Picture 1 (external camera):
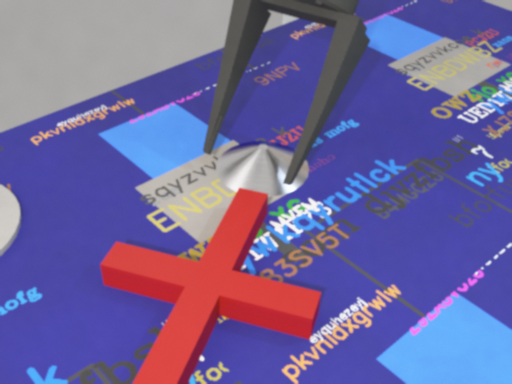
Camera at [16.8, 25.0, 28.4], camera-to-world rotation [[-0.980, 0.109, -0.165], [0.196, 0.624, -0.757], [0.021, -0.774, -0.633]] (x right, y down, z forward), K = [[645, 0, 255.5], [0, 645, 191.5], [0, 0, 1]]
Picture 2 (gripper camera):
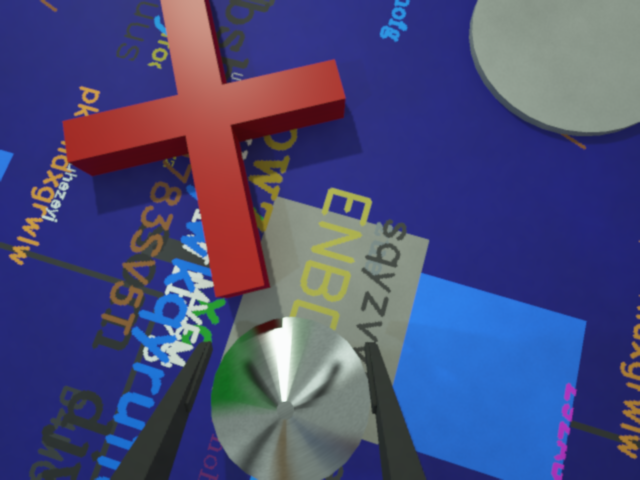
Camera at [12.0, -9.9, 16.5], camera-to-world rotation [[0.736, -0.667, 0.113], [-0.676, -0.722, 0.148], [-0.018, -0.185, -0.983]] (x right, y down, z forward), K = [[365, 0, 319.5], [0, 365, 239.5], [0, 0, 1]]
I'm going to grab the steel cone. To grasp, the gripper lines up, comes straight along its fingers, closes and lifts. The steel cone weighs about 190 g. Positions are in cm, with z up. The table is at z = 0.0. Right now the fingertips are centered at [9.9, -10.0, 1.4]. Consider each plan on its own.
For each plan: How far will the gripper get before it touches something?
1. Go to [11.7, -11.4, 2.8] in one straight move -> All the way
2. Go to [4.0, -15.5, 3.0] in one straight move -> All the way
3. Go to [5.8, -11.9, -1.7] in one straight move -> About 1.6 cm
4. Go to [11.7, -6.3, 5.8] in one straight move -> All the way
